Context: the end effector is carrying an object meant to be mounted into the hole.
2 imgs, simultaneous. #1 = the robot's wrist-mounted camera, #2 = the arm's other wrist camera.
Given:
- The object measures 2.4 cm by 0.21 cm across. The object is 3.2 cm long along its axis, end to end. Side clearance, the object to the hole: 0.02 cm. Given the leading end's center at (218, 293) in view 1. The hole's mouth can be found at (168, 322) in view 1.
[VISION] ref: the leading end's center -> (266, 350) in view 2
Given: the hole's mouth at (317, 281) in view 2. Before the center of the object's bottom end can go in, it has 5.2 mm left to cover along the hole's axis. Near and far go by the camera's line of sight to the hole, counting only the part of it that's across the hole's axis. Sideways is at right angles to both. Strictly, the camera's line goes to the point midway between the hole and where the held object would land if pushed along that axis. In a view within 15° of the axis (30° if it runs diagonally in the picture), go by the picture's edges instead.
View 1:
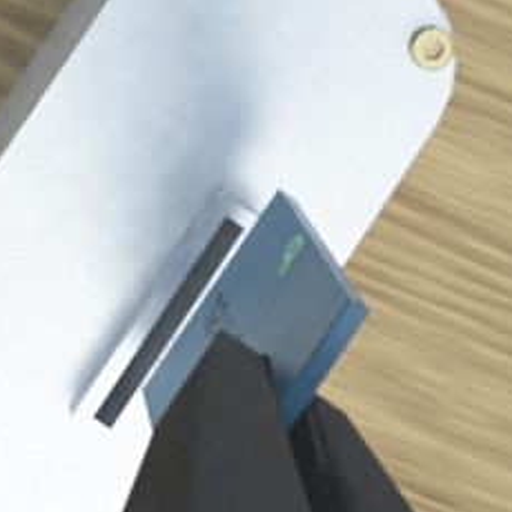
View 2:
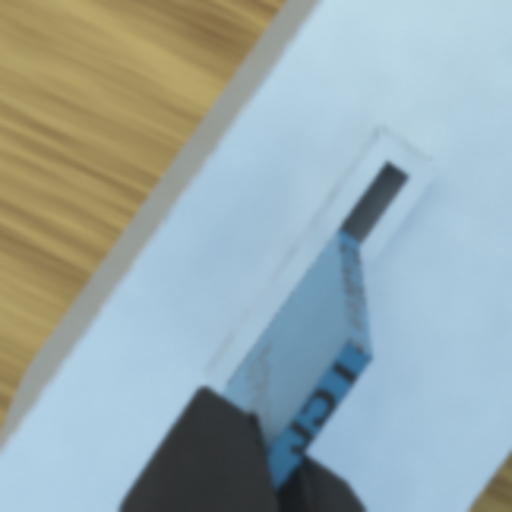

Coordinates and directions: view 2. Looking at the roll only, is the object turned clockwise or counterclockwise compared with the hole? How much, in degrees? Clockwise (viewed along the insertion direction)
0.0 degrees

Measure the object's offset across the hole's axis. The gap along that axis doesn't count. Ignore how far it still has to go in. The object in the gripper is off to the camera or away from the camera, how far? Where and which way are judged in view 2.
Away from the camera, 4.4 mm.

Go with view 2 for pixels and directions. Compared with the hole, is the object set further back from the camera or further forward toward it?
Further back

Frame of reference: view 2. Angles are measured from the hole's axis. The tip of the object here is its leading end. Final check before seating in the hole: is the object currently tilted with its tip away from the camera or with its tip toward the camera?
It is tilted with its tip 2.7° away from the camera.
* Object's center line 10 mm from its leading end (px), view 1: (233, 330)
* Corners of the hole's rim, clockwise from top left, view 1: (226, 215), (246, 228), (111, 431), (90, 418)
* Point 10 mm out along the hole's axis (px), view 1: (180, 355)
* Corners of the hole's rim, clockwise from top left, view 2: (387, 159), (410, 176), (249, 400), (226, 384)
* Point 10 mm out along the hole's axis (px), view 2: (319, 319)
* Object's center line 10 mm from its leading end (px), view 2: (264, 388)
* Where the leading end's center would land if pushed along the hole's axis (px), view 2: (267, 329)
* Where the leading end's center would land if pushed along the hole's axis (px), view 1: (211, 278)
